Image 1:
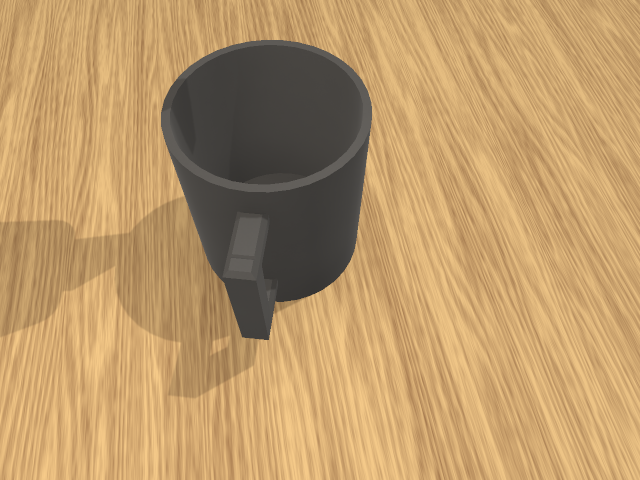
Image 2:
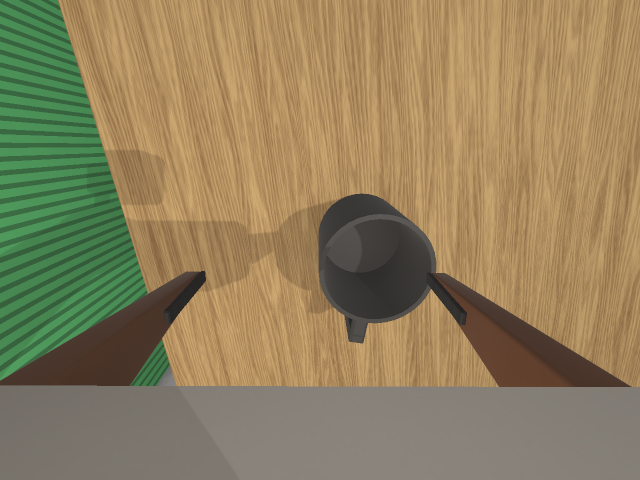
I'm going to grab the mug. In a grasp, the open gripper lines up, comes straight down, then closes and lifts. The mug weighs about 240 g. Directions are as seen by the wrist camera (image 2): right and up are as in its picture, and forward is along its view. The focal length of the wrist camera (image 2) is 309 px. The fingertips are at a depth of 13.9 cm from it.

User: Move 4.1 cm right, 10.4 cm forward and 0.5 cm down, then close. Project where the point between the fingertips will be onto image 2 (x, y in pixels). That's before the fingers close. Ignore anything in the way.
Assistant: (370, 267)

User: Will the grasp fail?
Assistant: No.

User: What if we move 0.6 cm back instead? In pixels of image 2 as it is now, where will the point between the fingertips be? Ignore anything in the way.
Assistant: (316, 278)

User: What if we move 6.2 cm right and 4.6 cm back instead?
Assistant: (521, 294)
